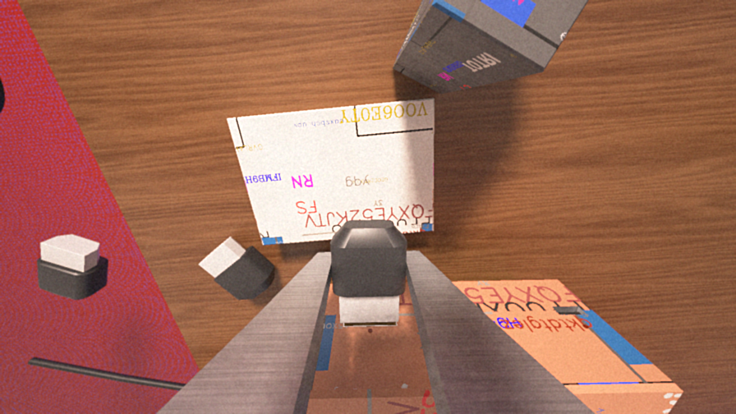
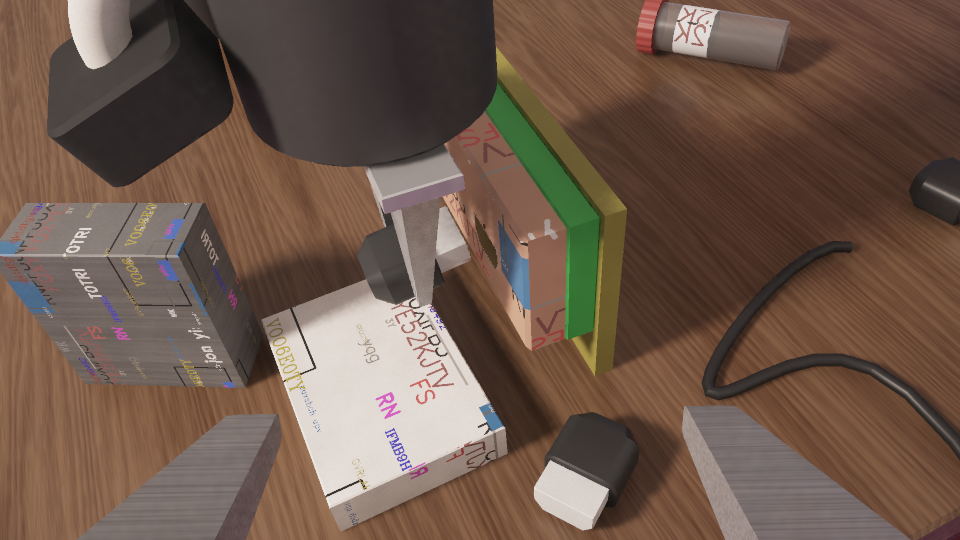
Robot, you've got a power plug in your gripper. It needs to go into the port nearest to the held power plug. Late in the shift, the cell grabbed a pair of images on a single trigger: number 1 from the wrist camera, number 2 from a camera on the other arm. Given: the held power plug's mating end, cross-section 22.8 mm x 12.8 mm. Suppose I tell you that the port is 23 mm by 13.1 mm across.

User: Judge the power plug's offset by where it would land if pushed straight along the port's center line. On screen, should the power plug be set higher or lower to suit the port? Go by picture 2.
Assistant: lower
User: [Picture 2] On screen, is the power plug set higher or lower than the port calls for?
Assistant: higher
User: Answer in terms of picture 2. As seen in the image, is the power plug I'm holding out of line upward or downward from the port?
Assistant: upward
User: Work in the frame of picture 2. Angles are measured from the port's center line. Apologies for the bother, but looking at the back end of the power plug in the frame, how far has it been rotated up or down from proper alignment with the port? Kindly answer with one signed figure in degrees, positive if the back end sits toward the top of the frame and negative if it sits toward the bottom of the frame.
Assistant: -6°
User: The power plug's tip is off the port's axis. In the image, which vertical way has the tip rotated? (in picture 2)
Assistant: Up
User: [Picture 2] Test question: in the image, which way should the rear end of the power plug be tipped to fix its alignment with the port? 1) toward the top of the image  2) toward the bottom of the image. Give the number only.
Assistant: 1
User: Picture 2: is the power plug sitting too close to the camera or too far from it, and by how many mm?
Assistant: too close to the camera, 6.6 mm
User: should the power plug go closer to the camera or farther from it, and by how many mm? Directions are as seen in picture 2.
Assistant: farther from the camera, 6.6 mm
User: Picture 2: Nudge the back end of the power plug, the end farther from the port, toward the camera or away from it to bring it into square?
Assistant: Toward the camera
